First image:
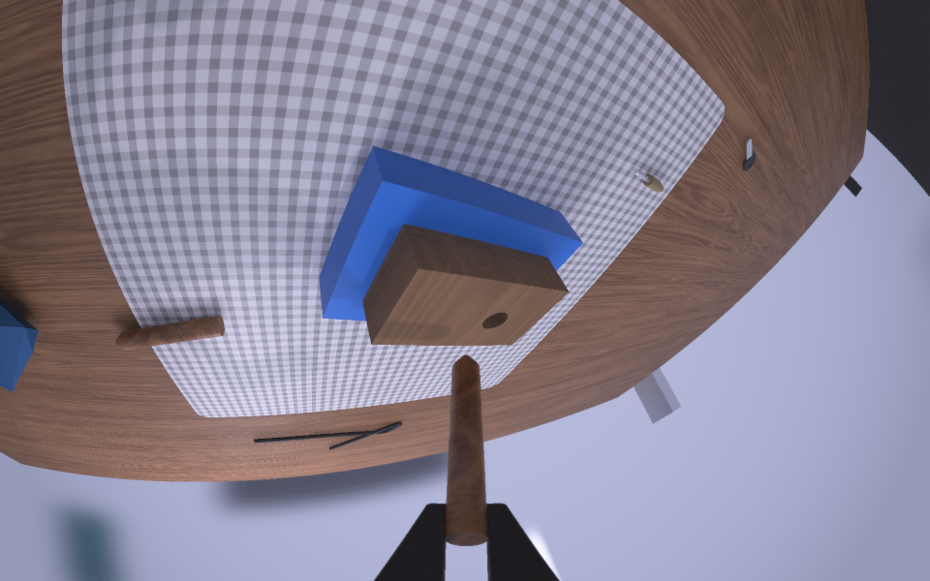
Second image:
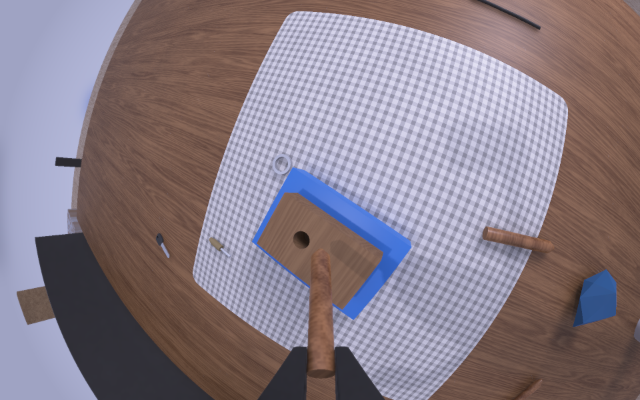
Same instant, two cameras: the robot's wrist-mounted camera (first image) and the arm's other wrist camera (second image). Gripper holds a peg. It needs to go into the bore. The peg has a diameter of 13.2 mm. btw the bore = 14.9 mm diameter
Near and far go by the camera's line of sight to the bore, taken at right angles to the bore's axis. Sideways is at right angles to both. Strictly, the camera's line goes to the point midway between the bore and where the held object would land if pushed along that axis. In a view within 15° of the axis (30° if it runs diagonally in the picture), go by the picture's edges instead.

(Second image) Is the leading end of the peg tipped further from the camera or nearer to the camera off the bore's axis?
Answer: Further
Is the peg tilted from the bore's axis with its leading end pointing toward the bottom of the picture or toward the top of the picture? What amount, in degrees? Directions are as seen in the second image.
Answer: Up, 32 deg
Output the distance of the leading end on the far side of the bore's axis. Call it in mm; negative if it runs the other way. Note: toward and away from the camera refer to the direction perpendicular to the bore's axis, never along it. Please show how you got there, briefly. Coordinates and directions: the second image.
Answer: The second image: leading end at (320, 250), bore at (301, 240)
The first image: leading end at (465, 358), bore at (495, 320)
Let g be the gap along the axis, d the offset away from the second image's camera, and s the offset downward in the second image
s ≈ 14.3 mm
In the second image it looks -9.6 mm out along the axis: 0.43 g + 0.9 d - 0.08 s = -9.6
In the first image it looks 11.0 mm out along the axis: 0.89 g - 0.11 d - 0.44 s = 11.0
Solving: g = 17.2 mm, d = -17.6 mm
So: -17.6
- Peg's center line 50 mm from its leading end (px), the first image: (466, 439)
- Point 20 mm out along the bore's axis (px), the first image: (509, 352)
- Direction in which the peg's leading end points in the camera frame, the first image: [0.00, -0.46, 0.89]
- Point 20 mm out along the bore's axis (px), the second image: (290, 244)
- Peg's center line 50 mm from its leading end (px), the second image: (320, 306)
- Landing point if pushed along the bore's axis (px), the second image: (327, 246)
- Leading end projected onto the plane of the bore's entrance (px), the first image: (455, 329)
